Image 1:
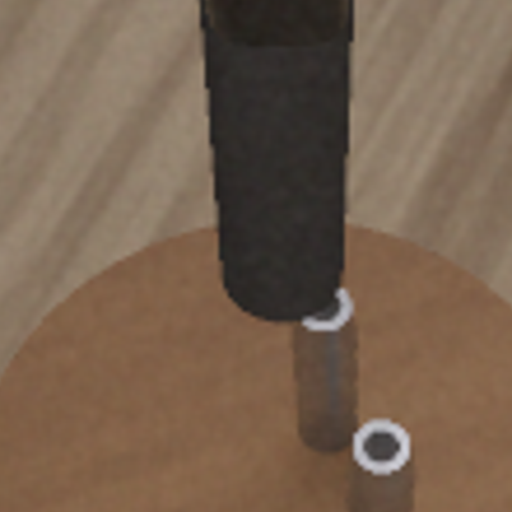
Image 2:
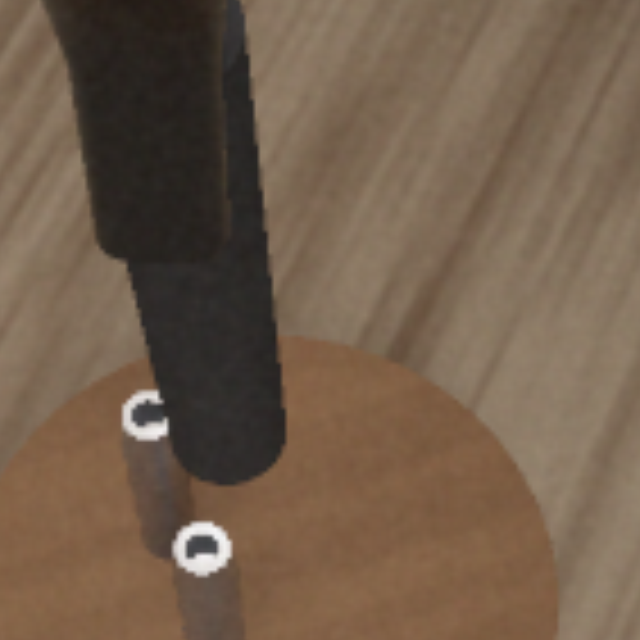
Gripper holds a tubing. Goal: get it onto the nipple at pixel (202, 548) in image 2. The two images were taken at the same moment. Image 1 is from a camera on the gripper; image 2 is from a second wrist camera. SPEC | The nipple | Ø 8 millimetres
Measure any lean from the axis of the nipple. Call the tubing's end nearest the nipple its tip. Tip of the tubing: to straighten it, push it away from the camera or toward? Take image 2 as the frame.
Toward
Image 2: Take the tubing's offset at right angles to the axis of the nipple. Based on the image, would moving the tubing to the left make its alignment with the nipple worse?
No
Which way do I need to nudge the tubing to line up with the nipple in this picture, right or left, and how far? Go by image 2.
Left, 4 mm
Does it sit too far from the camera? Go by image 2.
Yes.
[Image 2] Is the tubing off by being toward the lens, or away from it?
Away from the lens, 5 mm.
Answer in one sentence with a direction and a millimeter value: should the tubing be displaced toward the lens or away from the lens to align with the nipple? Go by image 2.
It should be displaced 5 mm toward the lens.
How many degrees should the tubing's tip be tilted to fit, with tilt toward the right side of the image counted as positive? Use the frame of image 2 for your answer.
-2°
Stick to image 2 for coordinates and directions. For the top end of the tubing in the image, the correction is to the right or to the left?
right
